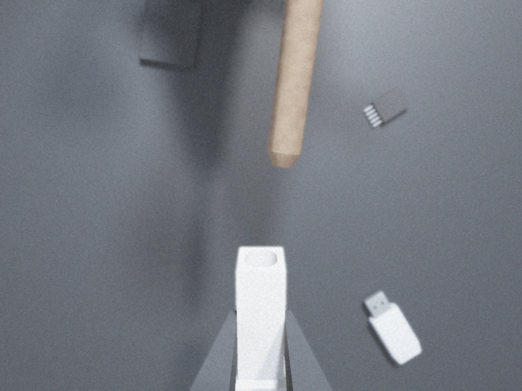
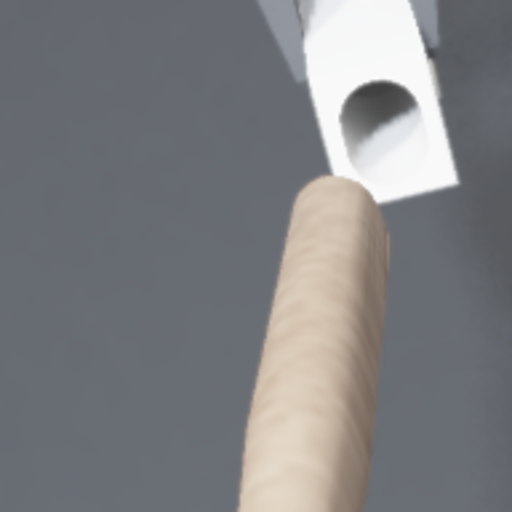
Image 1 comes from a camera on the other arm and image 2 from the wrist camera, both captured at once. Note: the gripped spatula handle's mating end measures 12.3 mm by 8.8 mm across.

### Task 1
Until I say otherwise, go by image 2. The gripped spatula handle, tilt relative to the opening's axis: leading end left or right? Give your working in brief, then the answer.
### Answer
Leading end at (344, 214)
50 mm back along its center line: (306, 465)
If it were straight, that would be at (376, 435)
The difference has a component of 74.3 px left
At about 12.43 px/mm, that's 74.3 / 12.43 = 6.0 mm
Its back end leans asin(6.0 / 50) = 7° that way, so its leading end points right
So: Right
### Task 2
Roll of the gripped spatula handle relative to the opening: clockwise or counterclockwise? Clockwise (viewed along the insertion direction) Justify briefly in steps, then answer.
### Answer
Across its leading end, its midline runs from (320, 221) to (368, 206)
Matched to the opening, that would run from (319, 219) to (369, 209)
So it's rolled about 6° counterclockwise
So: Counterclockwise
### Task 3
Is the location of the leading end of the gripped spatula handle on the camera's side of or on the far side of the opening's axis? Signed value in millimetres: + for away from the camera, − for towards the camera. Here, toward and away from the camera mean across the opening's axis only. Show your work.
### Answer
Image 2: leading end at (344, 214), opening at (383, 132)
Image 1: leading end at (281, 165), opening at (260, 257)
Let g be the gap along the axis, d the offset away from image 2's camera, and s the offset to the right in image 2
s ≈ -5.9 mm
In image 2 it looks 7.4 mm out along the axis: 0.32 g + 0.95 d + 0.04 s = 7.4
In image 1 it looks 25.5 mm out along the axis: 0.92 g + 0.4 d + 0.03 s = 25.5
Solving: g = 28.6 mm, d = -1.6 mm
So: -1.6
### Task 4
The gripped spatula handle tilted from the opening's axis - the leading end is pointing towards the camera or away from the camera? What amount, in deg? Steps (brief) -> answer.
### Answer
Leading end at (344, 214)
50 mm back along its center line: (306, 465)
If it were straight, that would be at (376, 435)
The difference has a component of 19.6 px away from the camera
At about 11.17 px/mm, that's 19.6 / 11.17 = 1.8 mm
Its back end leans asin(1.8 / 50) = 2° that way, so its leading end points towards the camera
So: 2° towards
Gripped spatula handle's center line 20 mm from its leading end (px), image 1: (291, 91)
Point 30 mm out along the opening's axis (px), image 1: (260, 159)
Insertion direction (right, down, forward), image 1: [0.00, 0.97, 0.25]
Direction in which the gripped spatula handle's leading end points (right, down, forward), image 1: [-0.12, 0.97, 0.22]
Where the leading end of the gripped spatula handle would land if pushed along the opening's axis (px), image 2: (332, 127)
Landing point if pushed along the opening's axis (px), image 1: (280, 260)
